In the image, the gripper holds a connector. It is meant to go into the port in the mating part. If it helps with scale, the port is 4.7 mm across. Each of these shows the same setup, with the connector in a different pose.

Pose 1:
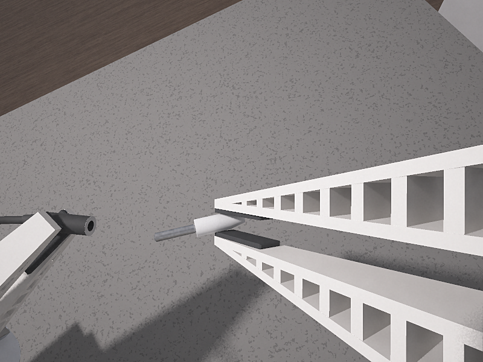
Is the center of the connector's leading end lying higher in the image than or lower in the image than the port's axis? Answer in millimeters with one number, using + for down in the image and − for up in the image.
2
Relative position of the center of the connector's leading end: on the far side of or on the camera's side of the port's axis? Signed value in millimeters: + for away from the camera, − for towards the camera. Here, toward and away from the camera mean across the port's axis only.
1
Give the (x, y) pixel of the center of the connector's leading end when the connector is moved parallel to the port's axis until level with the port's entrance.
(90, 231)

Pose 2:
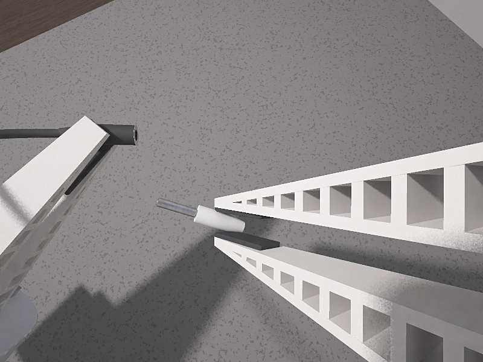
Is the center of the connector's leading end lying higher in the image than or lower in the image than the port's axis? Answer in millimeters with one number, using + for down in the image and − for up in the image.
28
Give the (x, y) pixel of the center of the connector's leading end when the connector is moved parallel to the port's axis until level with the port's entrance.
(136, 201)

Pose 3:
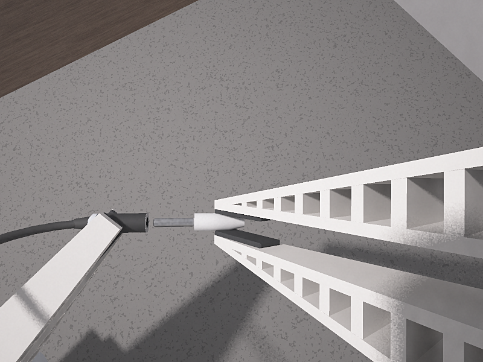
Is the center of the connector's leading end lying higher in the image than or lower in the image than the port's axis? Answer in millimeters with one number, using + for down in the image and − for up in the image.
0
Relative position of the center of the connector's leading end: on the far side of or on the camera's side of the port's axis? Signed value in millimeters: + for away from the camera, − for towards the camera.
0
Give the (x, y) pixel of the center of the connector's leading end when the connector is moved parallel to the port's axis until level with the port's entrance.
(147, 222)

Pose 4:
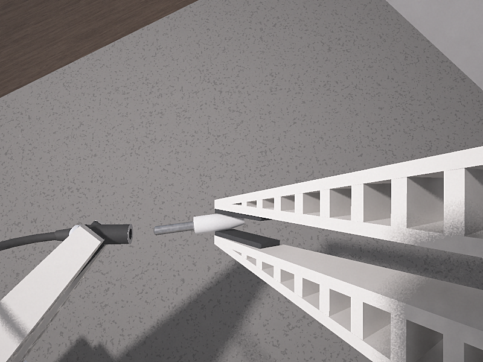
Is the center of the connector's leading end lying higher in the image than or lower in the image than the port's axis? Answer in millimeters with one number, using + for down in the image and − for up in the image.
-1
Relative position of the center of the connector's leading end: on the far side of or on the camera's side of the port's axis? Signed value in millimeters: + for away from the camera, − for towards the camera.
2
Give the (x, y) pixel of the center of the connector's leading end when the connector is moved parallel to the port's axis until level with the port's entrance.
(131, 231)

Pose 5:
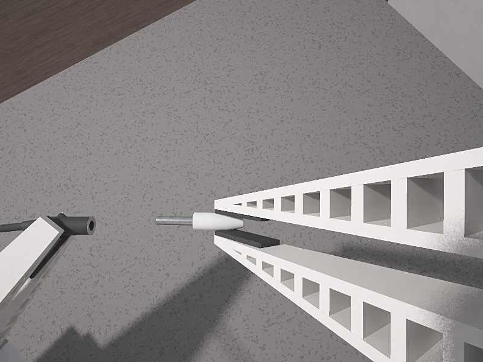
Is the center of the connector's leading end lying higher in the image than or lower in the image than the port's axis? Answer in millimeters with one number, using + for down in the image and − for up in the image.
-2
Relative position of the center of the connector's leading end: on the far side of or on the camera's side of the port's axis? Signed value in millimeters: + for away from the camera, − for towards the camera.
-2
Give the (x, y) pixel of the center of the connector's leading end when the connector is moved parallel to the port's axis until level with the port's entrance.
(90, 220)

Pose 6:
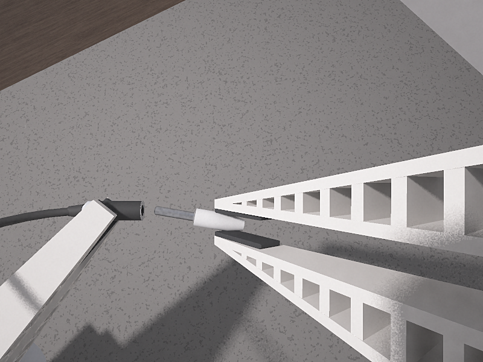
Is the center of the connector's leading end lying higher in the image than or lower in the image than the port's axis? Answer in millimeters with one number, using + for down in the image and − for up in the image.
0
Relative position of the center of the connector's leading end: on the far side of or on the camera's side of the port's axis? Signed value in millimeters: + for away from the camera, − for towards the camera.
2
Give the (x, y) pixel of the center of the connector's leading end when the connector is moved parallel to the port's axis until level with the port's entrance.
(143, 210)

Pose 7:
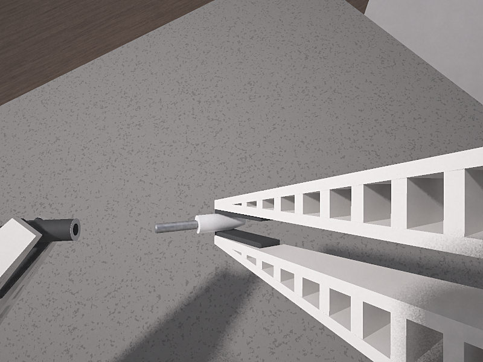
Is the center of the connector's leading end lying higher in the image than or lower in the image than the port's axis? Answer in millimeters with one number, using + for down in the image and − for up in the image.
1
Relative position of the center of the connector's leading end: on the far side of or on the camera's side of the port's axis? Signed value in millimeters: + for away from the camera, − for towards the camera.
2
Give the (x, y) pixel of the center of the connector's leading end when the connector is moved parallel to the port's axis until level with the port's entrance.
(77, 232)

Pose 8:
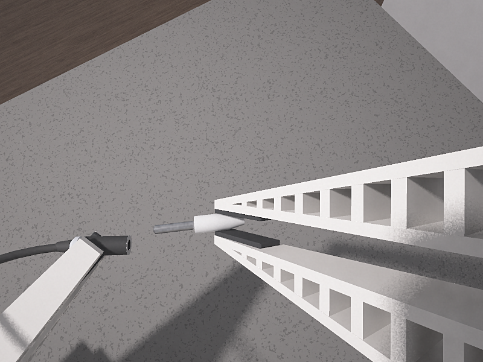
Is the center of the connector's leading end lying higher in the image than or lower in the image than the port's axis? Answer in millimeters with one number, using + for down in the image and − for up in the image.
-7
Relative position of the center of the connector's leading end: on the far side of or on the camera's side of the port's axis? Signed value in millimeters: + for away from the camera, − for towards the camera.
-4
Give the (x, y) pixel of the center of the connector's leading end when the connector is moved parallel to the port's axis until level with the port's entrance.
(127, 230)
